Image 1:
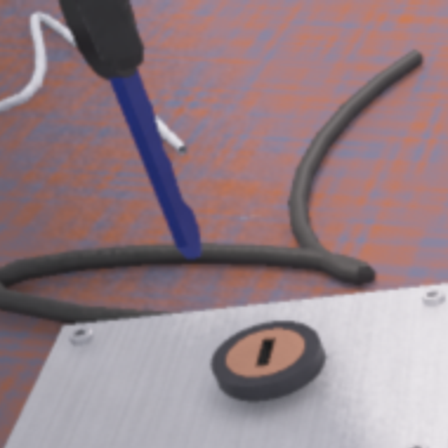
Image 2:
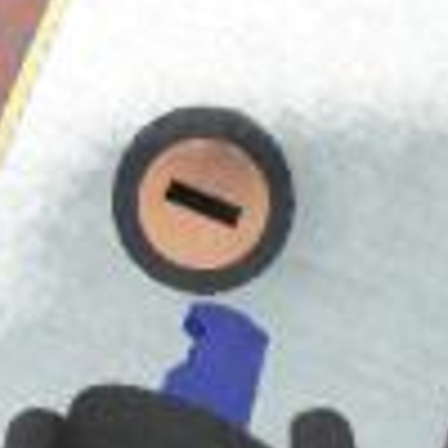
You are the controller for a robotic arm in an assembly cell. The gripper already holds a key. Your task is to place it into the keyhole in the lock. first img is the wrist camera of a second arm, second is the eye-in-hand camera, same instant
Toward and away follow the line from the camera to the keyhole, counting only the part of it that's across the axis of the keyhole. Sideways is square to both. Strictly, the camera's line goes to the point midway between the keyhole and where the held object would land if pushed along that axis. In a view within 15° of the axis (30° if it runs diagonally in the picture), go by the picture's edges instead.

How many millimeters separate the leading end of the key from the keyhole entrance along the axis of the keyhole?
22.5 mm
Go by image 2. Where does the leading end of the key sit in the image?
(229, 318)
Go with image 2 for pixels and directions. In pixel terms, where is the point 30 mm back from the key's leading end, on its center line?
(193, 434)
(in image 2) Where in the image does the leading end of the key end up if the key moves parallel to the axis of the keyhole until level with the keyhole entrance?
(224, 245)
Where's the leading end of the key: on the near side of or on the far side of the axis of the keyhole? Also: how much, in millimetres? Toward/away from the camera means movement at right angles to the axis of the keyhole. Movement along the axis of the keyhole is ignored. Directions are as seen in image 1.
Near side, 2.2 mm
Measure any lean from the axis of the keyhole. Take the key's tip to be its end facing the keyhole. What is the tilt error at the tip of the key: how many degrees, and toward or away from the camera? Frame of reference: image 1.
7° toward the camera
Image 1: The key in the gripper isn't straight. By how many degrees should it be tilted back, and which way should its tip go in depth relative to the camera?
7°, tip away from the camera
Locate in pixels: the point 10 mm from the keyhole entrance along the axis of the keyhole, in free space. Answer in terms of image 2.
(204, 231)
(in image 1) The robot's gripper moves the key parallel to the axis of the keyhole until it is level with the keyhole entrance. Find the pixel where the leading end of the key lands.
(244, 367)
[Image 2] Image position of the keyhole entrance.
(203, 203)
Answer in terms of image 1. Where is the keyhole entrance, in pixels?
(265, 352)
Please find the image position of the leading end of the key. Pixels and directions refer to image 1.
(194, 254)
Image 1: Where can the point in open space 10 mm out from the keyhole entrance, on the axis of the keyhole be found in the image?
(245, 304)
